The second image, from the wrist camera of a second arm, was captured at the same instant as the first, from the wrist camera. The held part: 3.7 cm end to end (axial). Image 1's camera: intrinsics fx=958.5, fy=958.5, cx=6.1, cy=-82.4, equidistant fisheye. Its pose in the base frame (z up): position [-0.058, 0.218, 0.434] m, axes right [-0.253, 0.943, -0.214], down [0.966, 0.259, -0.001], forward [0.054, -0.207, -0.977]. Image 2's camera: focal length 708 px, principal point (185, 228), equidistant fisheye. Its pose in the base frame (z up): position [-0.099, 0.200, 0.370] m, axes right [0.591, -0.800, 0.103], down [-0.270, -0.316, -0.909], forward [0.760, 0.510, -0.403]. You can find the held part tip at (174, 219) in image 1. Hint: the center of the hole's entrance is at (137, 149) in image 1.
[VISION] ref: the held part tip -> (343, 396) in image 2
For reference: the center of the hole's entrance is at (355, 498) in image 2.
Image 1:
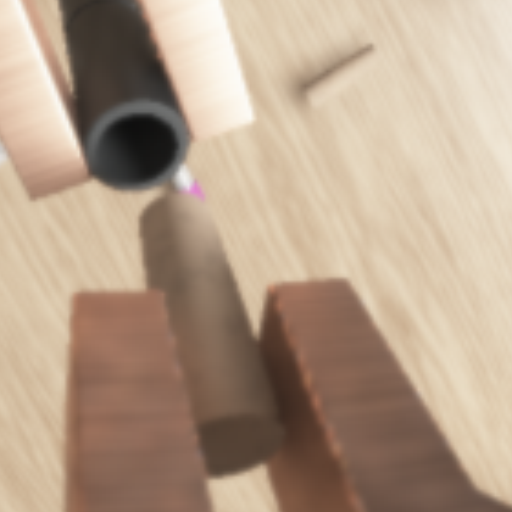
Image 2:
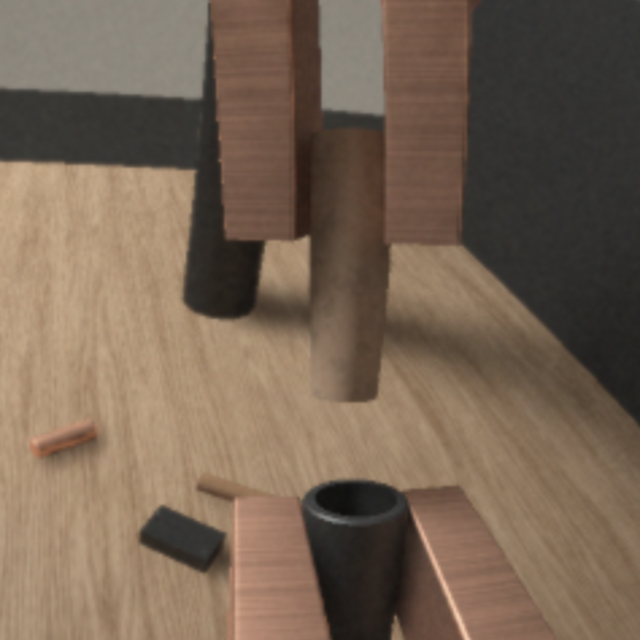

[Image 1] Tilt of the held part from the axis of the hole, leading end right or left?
Right
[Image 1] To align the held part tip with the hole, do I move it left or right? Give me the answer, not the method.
Left
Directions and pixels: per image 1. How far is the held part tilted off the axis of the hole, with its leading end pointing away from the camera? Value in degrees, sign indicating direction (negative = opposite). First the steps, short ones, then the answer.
If it were straight, the held part would be seen about 37° from end-on
It's seen about 43° from end-on
Its back end leans 43 - 37 = 6° away from the camera, so its leading end points towards the camera
Answer: -6
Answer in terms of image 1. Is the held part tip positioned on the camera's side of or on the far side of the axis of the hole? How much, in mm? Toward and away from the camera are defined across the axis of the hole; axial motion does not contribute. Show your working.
Image 1: leading end at (174, 219), hole at (137, 149)
Image 2: leading end at (343, 396), hole at (355, 498)
Let g be the gap along the axis, d the offset away from image 1's camera, and s the offset to the right in image 1
s ≈ 2.3 mm
In image 1 it looks 10.4 mm out along the axis: 0.53 g + 0.85 d - 0.01 s = 10.4
In image 2 it looks 14.6 mm out along the axis: 0.91 g + 0.41 d - 0.07 s = 14.6
Solving: g = 14.9 mm, d = 3.0 mm
Answer: 3.0 mm to the far side
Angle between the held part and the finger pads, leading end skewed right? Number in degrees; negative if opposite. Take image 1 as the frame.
-1
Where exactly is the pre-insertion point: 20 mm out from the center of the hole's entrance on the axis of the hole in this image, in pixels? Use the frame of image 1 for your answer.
(158, 228)
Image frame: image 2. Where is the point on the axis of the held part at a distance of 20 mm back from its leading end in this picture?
(350, 256)
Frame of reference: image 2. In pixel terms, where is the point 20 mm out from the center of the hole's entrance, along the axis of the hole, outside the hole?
(364, 366)
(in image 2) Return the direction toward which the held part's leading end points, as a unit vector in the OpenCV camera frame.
[-0.04, 1.00, -0.06]
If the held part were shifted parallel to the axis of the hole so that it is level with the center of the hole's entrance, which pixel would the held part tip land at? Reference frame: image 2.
(338, 490)
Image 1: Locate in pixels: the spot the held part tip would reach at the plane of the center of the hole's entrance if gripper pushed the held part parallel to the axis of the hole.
(157, 161)
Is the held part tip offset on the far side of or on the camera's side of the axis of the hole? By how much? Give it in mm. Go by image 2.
2.7 mm to the far side
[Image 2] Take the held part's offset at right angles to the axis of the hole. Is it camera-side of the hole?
No.
